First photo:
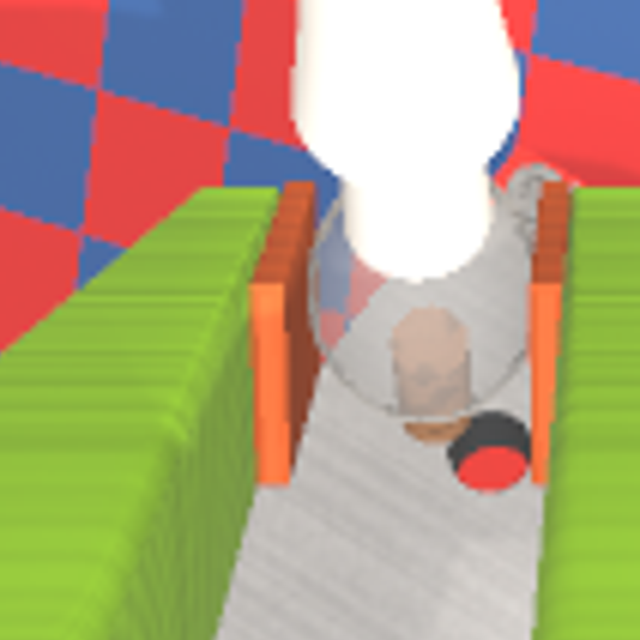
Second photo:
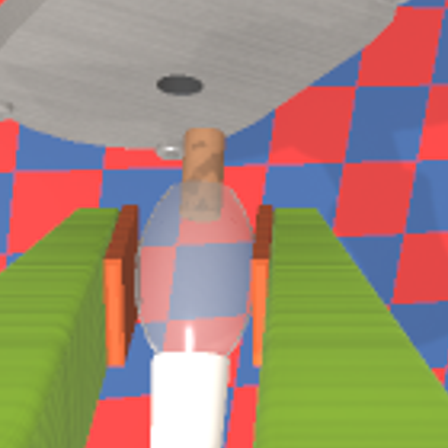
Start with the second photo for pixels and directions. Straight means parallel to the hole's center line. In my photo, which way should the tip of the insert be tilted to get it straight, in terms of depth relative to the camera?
Away from the camera

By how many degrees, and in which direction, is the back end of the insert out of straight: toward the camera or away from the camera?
3°, away from the camera

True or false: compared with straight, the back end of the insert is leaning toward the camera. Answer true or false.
false

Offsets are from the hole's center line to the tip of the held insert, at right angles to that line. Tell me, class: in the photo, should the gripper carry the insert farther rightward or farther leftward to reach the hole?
It should carry it farther leftward.

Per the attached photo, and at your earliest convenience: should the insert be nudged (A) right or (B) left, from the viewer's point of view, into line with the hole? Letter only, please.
B
